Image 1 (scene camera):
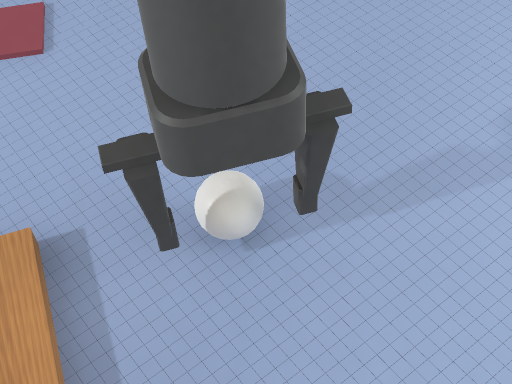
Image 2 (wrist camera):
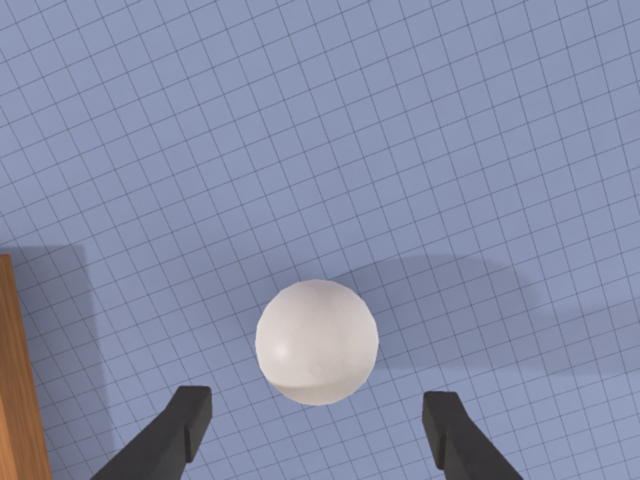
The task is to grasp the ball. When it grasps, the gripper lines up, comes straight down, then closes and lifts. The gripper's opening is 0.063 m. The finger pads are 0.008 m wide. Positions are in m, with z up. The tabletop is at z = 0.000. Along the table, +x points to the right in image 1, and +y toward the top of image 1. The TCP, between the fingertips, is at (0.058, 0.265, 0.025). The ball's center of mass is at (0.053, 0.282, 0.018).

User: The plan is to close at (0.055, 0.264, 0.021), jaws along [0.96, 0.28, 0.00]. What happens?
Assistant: It slips out as the fingers close.
